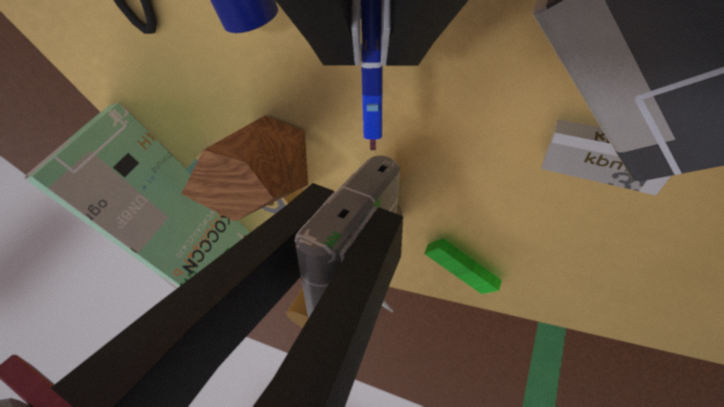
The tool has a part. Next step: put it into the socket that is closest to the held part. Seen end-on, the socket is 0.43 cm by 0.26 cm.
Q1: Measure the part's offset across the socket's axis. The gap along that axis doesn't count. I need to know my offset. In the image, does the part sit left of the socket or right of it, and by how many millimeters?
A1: Left of it, 3.7 mm
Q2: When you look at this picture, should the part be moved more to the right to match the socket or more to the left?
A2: right
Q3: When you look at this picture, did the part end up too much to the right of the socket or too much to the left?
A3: left
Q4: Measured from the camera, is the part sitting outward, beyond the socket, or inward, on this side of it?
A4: Inward
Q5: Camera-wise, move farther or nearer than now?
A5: Farther
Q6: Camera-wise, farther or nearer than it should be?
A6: Nearer
